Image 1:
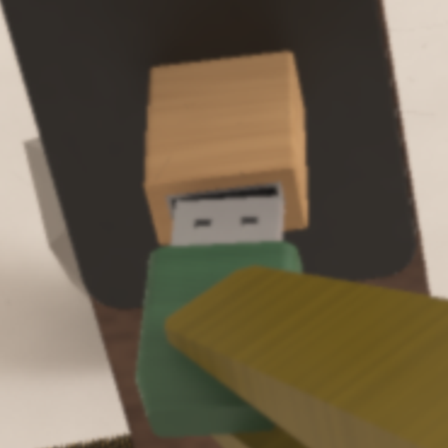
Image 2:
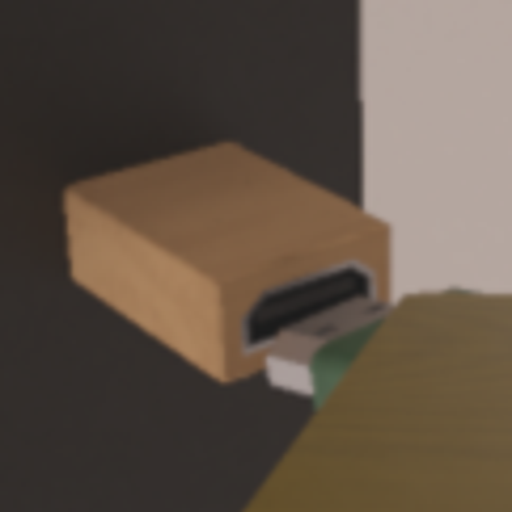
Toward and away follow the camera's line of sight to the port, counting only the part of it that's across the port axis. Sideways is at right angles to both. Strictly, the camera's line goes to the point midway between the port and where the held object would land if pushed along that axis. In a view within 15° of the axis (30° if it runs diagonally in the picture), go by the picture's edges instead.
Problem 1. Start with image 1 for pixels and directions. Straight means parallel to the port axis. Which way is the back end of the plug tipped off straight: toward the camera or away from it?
The back end is tipped away from the camera.
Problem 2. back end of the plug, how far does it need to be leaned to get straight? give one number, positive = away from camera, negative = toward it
-12°
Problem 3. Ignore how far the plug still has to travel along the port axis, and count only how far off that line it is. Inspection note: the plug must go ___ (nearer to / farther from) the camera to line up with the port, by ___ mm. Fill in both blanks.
Farther from, 2 mm
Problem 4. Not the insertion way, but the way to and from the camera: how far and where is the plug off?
2 mm too close to the camera
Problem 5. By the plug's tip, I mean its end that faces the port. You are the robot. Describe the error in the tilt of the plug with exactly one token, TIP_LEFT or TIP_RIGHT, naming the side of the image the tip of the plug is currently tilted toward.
TIP_RIGHT
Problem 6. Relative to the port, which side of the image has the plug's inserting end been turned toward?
Right
